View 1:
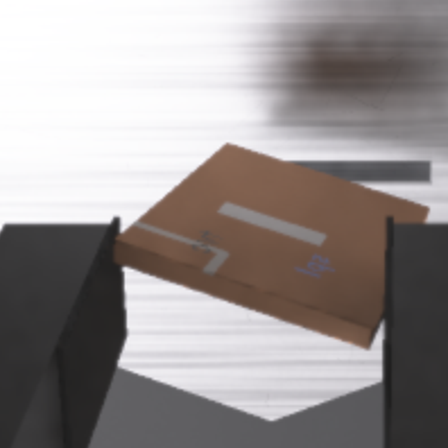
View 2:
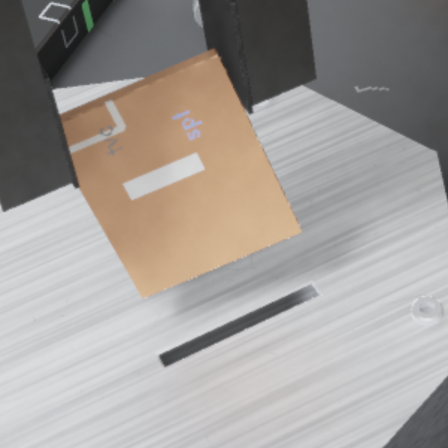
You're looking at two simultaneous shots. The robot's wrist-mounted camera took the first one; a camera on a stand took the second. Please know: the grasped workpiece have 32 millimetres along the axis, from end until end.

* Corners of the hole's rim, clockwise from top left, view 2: [157, 353], [311, 282], [319, 293], [164, 366]
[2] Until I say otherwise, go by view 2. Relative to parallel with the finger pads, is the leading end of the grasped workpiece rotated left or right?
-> Right
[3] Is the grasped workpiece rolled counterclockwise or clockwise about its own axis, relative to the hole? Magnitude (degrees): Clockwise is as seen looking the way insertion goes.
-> Clockwise, 13.9 degrees
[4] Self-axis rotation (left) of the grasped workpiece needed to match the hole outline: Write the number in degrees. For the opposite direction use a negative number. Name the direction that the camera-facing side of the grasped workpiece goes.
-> -13.9
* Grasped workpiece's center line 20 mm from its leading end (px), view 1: [276, 245]
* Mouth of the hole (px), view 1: [327, 172]
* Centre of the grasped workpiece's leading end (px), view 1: [325, 182]
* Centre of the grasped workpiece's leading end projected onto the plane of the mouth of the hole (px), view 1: [330, 143]
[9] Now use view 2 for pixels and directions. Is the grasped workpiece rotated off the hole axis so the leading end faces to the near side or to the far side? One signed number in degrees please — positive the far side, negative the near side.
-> -8.3
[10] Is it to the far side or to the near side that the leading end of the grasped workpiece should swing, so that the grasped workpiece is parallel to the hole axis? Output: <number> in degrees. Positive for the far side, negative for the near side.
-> 8.3
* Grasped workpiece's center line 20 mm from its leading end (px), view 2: [166, 156]
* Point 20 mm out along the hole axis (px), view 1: [316, 266]
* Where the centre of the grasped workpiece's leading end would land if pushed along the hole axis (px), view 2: [229, 304]
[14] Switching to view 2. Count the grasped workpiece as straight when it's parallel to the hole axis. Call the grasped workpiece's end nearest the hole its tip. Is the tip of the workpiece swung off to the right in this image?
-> Yes.
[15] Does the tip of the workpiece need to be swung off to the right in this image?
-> No.
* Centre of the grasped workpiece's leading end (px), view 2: [221, 261]
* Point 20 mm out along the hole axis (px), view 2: [220, 228]
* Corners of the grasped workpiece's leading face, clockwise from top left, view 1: [227, 141], [430, 206], [425, 224], [223, 159]
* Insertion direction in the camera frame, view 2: [0.11, 0.73, 0.68]
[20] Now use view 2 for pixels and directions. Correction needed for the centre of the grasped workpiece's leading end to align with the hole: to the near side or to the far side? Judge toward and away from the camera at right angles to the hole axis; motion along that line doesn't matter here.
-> Near side
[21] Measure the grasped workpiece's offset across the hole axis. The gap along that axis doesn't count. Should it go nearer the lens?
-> Yes
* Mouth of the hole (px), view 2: [239, 323]
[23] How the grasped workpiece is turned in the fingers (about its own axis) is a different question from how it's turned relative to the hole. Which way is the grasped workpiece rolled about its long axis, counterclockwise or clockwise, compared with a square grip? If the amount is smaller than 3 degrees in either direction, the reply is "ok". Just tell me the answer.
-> Clockwise
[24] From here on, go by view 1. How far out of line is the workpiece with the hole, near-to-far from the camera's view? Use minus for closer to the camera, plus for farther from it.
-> -4 mm
